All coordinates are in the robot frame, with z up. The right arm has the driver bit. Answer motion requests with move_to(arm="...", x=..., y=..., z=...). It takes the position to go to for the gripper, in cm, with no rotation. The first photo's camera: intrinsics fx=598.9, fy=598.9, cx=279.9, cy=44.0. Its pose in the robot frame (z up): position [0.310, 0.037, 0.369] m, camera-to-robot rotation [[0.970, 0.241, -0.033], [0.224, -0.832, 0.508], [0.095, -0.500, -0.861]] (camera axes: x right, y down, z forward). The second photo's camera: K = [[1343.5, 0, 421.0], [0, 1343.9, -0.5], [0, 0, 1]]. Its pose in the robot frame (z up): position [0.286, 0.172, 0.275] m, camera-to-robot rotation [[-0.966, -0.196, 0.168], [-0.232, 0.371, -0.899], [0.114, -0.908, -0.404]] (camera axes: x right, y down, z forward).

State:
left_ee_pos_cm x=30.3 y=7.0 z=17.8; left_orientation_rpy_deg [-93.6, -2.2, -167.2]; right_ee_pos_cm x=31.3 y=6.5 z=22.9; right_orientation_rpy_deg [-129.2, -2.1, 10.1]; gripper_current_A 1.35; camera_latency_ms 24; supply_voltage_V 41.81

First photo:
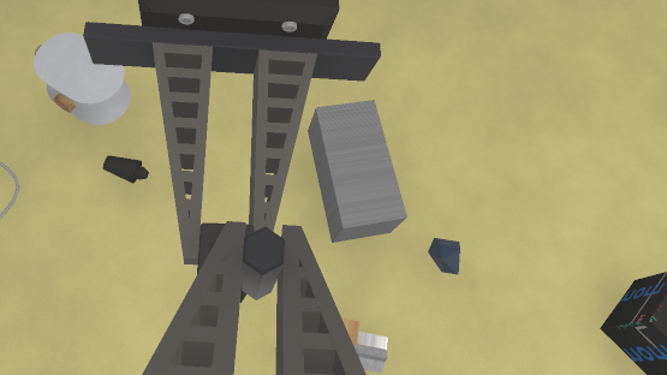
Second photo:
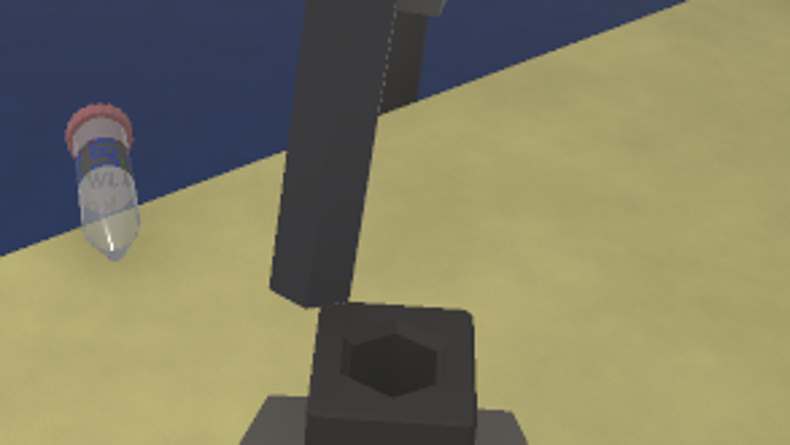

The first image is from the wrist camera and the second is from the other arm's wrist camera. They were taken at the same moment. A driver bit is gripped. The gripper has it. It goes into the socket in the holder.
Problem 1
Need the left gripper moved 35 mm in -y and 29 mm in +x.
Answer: move_to(arm="left", x=33.2, y=3.5, z=17.8)
